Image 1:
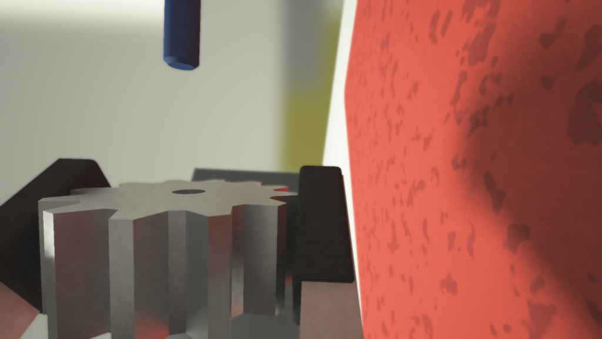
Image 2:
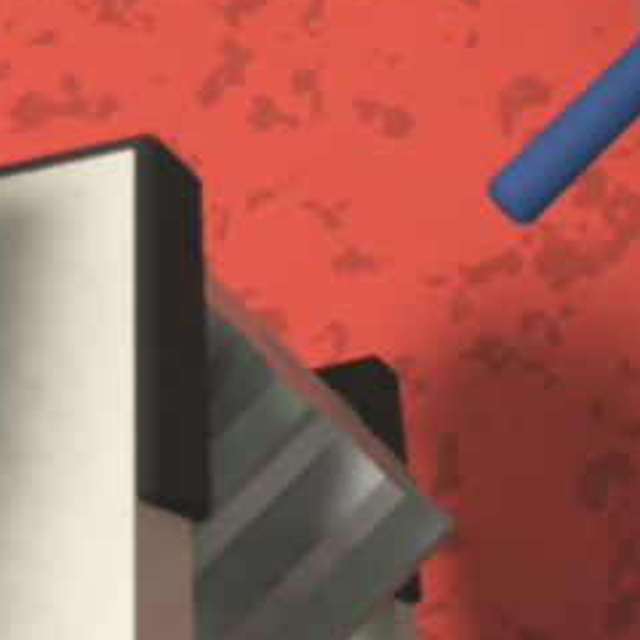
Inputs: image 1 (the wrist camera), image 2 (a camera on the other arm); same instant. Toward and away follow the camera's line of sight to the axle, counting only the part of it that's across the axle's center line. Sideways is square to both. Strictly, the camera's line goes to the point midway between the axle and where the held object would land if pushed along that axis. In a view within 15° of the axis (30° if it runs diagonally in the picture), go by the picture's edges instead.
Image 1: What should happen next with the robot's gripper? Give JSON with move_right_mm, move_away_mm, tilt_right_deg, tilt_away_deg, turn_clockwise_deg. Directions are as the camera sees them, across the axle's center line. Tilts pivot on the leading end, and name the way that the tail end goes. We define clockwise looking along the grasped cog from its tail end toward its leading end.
{"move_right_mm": -2.1, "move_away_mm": -5.0, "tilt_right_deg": -1, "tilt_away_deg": -1, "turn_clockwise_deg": 0}
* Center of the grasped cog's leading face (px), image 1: (189, 191)
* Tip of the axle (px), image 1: (181, 66)
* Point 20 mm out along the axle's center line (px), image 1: (179, 163)
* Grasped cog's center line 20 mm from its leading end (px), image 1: (189, 275)
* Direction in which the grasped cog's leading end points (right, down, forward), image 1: [0.03, -1.00, -0.07]
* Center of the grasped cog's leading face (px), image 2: (283, 356)
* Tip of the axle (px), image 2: (503, 208)
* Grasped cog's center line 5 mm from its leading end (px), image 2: (245, 392)
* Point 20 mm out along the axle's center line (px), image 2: (367, 342)
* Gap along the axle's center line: 27 mm
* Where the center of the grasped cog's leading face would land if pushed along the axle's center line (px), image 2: (469, 179)
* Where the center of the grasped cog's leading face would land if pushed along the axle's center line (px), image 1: (192, 74)
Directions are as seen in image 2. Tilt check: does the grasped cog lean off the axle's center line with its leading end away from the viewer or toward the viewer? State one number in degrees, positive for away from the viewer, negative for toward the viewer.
-1
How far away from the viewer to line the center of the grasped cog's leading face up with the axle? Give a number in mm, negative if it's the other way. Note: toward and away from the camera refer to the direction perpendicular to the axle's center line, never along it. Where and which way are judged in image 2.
-2
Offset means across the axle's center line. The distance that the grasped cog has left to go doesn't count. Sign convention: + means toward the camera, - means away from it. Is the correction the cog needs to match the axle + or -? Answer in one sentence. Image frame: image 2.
The correction is +.
